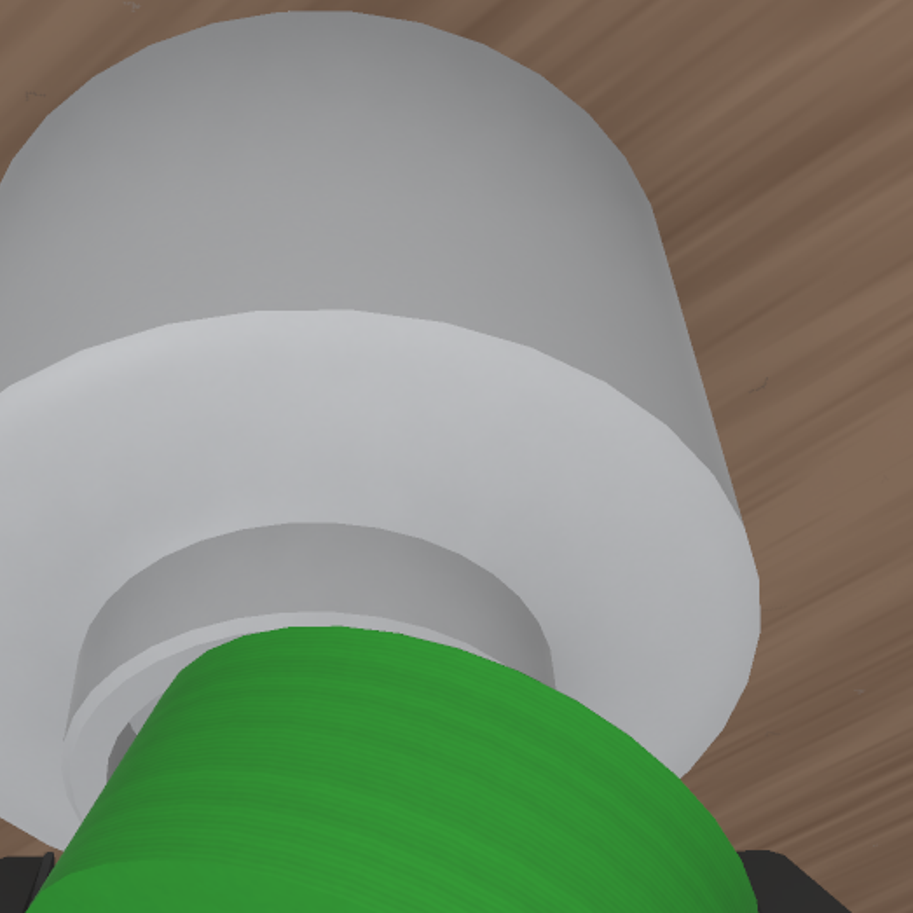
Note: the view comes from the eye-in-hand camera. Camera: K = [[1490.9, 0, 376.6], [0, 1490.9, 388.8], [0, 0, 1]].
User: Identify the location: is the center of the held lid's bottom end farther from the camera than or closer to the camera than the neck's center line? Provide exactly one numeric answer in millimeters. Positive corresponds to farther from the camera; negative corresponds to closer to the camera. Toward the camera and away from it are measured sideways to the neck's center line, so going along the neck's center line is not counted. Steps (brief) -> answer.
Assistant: Leading end at (437, 855), neck at (314, 789)
Gap along the axis ≈ 15.8 mm
Pushed straight on, it lands at (429, 703)
Its miss has a component of 83.8 px closer to the camera
Scale that way ≈ 6.53 px/mm
Offset = 83.8 / 6.53 = 12.8 mm
Final answer: -12.8
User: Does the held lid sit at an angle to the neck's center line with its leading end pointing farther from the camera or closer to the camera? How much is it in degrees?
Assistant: Farther, 1°
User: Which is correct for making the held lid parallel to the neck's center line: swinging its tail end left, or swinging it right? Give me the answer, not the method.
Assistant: Right
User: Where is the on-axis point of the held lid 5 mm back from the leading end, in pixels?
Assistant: (417, 905)
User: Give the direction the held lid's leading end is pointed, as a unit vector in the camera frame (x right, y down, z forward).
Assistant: [0.36, -0.59, 0.72]
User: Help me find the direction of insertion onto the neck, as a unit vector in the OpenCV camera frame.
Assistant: [-0.02, -0.64, 0.77]
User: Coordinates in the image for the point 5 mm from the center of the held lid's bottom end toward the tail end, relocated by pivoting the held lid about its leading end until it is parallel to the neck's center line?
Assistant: (440, 909)
